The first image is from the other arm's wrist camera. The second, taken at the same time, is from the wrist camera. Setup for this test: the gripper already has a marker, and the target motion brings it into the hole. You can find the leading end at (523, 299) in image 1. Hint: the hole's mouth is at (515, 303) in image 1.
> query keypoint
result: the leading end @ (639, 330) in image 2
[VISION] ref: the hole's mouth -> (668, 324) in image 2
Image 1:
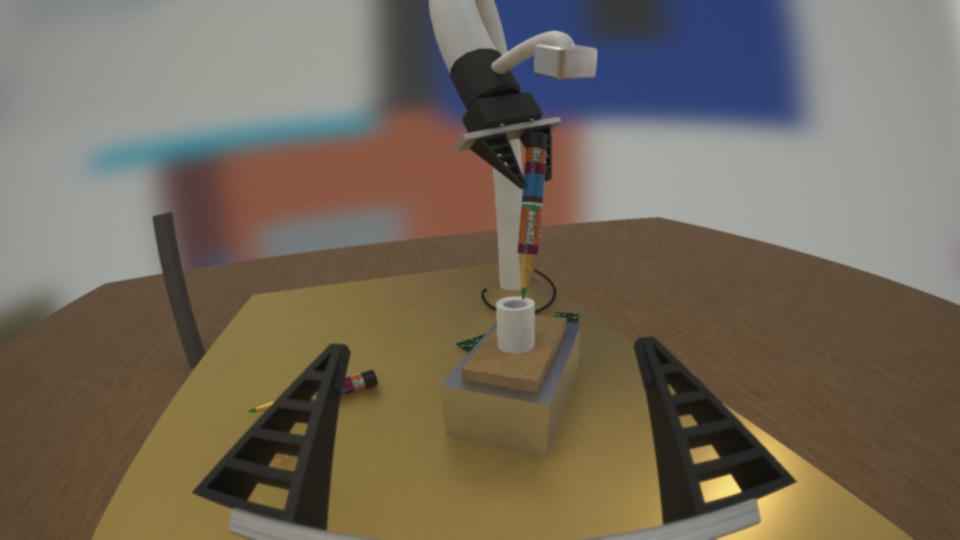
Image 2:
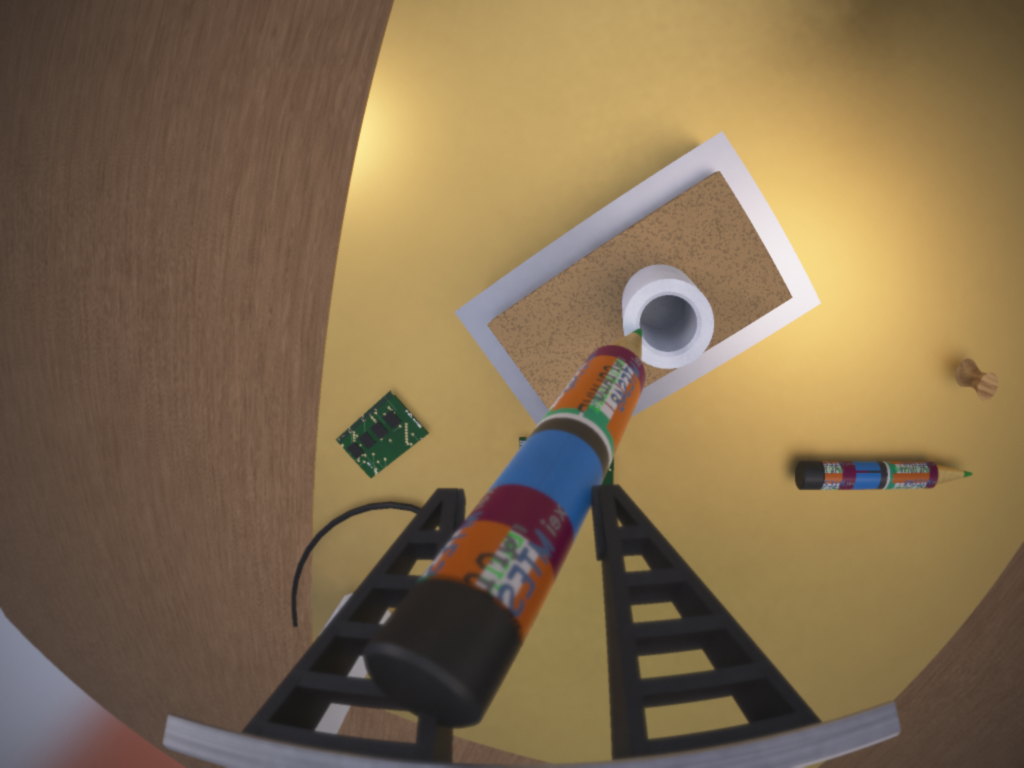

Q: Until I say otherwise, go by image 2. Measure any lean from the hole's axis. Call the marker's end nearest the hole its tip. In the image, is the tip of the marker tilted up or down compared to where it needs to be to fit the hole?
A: up
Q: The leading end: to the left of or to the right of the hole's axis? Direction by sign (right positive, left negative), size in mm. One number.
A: -11
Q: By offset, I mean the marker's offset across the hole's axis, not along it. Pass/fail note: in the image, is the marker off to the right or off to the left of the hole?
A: Off to the left
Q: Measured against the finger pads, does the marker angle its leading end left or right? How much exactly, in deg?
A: 22° right
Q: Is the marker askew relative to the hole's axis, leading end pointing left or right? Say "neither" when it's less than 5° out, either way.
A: Right
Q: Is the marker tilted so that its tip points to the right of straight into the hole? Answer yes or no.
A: yes
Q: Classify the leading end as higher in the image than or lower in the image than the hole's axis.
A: Lower
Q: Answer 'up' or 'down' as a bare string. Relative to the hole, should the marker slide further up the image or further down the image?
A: up
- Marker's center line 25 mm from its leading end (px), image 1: (525, 271)
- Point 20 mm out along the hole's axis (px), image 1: (514, 281)
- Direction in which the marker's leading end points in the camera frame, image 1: [-0.09, 0.99, 0.09]
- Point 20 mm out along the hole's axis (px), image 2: (674, 339)
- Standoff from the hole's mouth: 0 mm
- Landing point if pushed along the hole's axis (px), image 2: (639, 330)
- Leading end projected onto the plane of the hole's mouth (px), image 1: (523, 299)
